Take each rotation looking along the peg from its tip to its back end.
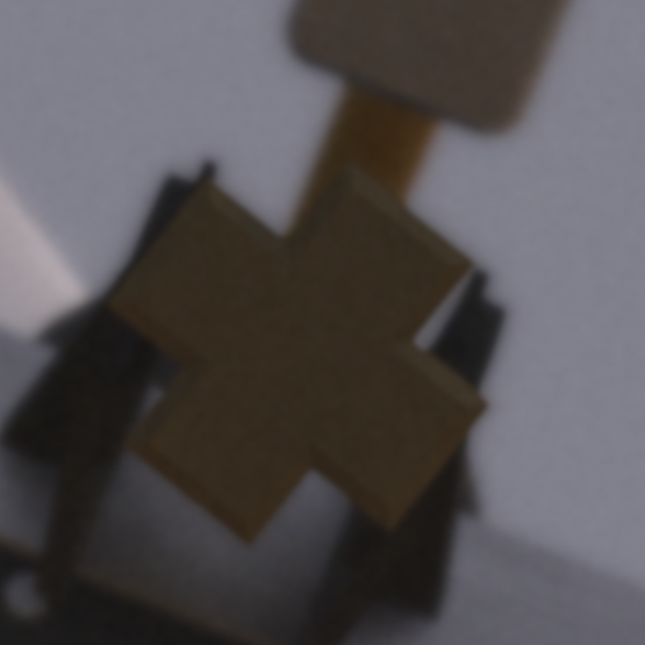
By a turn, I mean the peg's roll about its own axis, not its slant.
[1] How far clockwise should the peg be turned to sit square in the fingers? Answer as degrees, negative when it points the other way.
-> -16.6
